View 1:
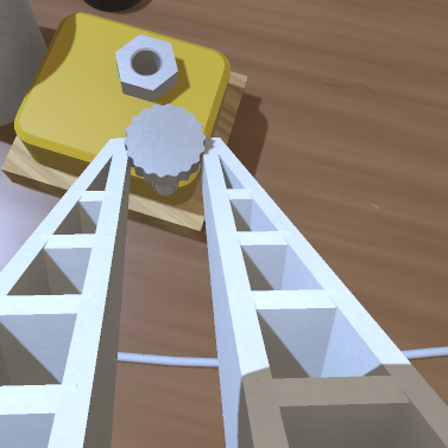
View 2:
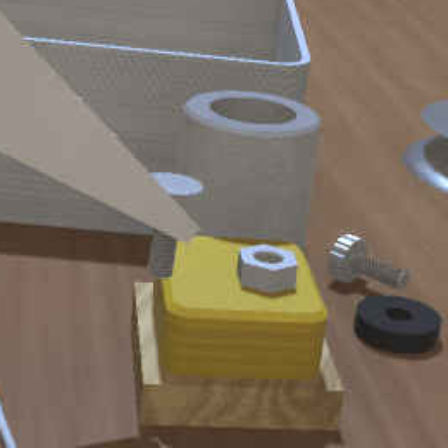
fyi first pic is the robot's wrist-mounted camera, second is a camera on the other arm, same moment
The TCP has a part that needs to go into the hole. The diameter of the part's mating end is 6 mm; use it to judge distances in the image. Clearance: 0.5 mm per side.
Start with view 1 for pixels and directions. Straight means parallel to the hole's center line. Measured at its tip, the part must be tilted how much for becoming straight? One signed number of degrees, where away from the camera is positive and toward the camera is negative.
+2.2°

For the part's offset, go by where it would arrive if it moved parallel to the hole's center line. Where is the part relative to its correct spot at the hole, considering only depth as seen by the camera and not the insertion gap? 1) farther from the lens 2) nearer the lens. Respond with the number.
2

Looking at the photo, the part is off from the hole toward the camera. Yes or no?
Yes

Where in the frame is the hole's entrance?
[146, 61]

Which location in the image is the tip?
[165, 183]

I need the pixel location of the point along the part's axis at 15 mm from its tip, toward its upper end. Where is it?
[165, 155]

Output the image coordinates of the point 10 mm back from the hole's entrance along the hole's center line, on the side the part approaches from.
[144, 37]

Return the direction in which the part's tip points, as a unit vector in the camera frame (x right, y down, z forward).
[-0.04, 0.38, 0.92]

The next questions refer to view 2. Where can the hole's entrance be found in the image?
[268, 256]

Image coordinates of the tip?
[160, 273]

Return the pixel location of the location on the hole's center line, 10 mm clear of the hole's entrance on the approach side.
[273, 219]

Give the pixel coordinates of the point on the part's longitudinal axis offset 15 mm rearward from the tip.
[168, 214]

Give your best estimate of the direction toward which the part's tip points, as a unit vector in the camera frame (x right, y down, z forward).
[-0.15, 0.93, 0.33]

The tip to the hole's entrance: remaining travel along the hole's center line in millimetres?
0.3 mm

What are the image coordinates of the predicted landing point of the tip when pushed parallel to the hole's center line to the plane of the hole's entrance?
[159, 274]

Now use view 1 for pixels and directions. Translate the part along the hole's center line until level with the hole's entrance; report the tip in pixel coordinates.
[165, 183]
